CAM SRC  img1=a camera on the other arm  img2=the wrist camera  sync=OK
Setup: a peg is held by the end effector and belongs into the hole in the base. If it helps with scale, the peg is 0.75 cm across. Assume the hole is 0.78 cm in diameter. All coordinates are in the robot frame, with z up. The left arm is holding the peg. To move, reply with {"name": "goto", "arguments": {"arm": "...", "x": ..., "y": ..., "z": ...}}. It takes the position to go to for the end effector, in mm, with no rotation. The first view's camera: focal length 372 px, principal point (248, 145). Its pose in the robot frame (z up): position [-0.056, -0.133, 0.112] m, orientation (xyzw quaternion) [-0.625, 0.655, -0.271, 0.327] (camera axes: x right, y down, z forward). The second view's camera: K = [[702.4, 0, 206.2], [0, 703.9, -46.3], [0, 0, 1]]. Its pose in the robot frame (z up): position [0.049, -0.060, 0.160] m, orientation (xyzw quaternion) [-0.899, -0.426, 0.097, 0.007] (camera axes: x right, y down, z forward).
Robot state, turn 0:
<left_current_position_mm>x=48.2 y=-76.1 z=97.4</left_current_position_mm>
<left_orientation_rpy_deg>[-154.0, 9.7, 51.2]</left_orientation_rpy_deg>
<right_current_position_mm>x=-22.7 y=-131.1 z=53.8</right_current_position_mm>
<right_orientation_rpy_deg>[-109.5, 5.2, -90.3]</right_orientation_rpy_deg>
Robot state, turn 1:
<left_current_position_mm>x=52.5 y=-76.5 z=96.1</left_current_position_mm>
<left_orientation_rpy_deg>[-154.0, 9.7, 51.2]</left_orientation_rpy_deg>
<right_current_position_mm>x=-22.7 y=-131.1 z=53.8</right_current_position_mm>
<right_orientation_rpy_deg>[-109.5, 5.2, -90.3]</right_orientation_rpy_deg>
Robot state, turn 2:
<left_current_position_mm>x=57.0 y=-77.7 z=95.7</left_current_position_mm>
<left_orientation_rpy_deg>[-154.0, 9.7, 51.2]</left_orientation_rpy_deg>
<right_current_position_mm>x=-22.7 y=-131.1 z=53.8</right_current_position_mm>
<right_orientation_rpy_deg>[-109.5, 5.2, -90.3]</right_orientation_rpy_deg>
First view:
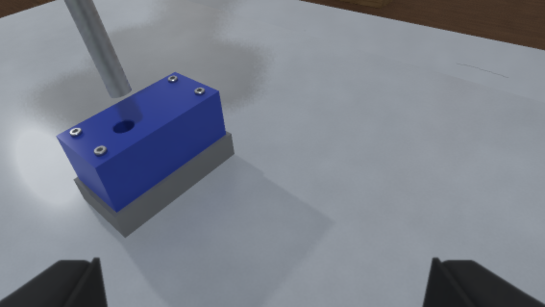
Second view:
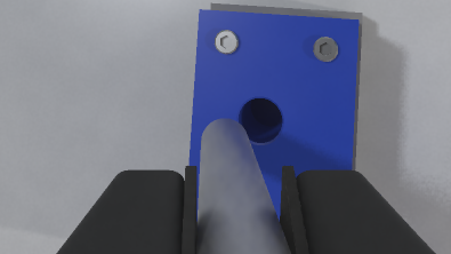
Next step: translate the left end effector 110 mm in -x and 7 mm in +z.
{"name": "goto", "arguments": {"arm": "left", "x": -53.0, "y": -77.7, "z": 102.7}}

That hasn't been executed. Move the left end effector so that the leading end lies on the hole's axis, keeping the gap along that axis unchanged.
{"name": "goto", "arguments": {"arm": "left", "x": 58.5, "y": -73.6, "z": 95.7}}

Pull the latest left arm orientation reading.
[-154.0, 9.7, 51.2]

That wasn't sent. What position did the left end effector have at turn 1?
x=52.5 y=-76.5 z=96.1
